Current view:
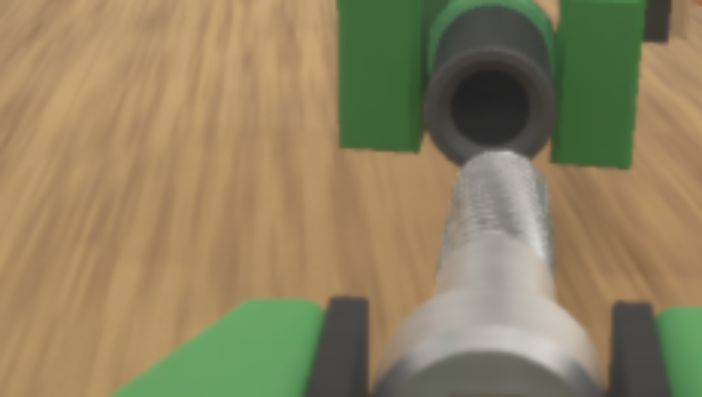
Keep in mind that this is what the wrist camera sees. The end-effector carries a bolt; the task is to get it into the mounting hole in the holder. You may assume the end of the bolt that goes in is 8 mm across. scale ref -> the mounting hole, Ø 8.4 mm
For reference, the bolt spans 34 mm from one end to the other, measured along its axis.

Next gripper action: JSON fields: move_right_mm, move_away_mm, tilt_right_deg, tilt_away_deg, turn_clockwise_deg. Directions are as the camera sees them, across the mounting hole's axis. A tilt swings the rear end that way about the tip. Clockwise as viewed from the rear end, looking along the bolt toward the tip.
{"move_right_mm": -1.0, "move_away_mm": 1.4, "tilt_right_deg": 1, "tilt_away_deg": 1, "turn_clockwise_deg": 0}
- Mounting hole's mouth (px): (490, 112)
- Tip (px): (499, 197)
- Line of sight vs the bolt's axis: 21°
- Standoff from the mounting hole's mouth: 26.2 mm
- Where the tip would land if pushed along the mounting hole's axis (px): (500, 99)
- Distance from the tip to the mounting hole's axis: 1.7 mm
